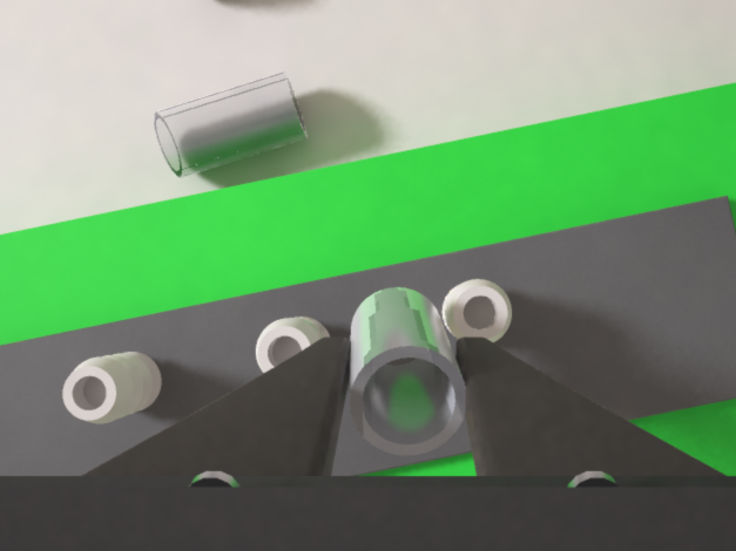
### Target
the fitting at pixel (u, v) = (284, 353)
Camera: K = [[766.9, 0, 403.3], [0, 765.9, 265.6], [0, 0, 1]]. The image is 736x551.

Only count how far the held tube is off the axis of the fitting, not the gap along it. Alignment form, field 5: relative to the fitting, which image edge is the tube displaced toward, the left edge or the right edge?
Right edge
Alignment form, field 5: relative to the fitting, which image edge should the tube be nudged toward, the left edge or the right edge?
Left edge
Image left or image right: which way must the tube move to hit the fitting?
Image left
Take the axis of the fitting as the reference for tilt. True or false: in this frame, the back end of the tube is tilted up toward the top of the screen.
False
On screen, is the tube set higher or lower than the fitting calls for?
higher
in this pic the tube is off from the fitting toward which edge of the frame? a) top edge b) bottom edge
a
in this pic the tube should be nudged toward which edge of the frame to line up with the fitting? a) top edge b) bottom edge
b
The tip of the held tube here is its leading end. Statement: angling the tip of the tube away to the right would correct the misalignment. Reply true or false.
true
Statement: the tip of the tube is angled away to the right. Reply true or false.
false
